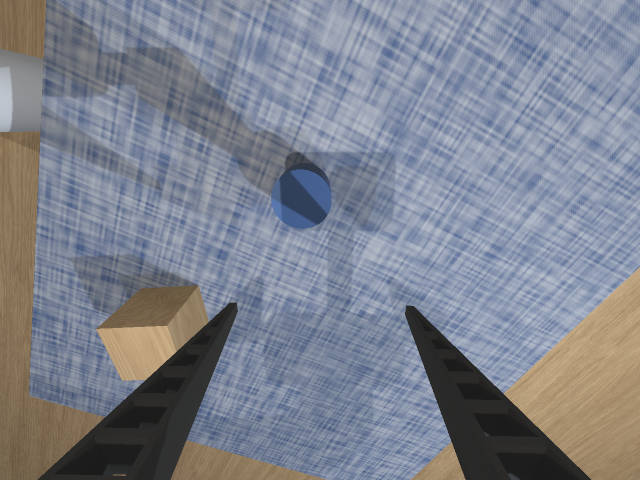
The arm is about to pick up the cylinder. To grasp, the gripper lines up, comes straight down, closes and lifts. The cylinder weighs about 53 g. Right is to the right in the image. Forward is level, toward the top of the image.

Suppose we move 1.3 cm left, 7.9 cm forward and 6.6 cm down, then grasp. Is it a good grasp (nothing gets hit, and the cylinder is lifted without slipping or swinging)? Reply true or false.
false

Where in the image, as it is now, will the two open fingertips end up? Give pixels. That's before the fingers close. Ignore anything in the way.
(233, 165) and (376, 167)

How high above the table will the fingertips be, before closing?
2.6 cm
